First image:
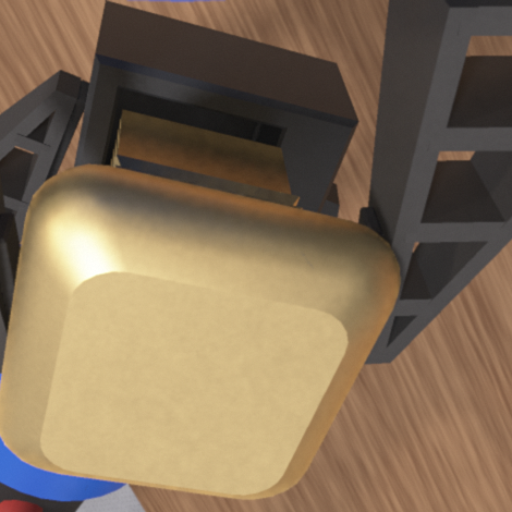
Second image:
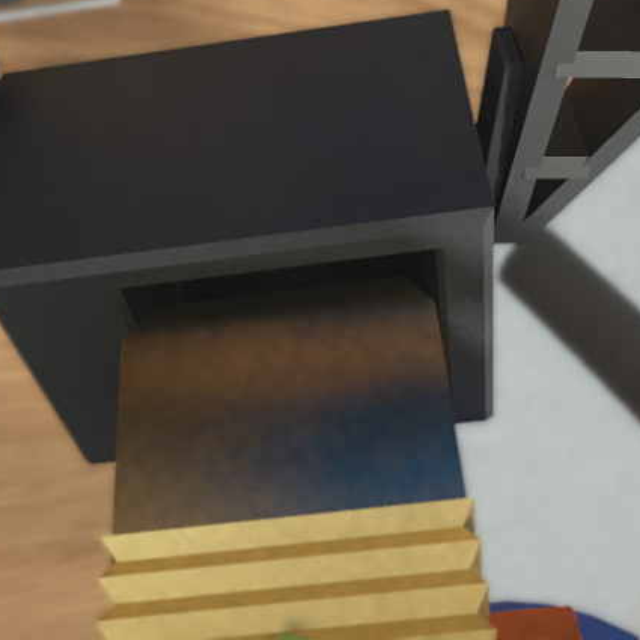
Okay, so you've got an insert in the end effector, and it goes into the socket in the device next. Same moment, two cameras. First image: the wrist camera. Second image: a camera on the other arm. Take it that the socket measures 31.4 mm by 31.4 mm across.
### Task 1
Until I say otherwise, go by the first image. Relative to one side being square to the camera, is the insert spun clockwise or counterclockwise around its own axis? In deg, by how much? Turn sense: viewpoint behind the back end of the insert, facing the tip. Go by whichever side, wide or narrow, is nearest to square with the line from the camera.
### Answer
15 deg clockwise
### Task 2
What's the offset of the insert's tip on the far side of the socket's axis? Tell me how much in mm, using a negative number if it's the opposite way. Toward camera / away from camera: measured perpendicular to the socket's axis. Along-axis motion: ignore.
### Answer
1
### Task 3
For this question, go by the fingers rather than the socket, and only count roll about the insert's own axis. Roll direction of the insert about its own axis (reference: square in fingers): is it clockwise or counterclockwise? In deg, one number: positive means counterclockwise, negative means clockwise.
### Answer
-16
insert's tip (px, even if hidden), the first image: (183, 185)
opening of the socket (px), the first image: (183, 181)
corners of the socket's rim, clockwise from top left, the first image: (120, 89), (283, 130), (236, 260), (90, 229)
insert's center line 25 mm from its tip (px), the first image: (184, 257)
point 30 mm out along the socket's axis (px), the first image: (184, 271)
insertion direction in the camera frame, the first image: [-0.05, -0.65, 0.76]
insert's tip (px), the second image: (294, 356)
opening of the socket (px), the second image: (297, 356)
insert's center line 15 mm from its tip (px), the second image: (303, 486)
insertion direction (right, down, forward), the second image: [-0.04, -0.76, 0.65]
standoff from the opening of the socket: 0 mm
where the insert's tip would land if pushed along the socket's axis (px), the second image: (294, 354)
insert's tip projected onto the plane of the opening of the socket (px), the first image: (183, 184)
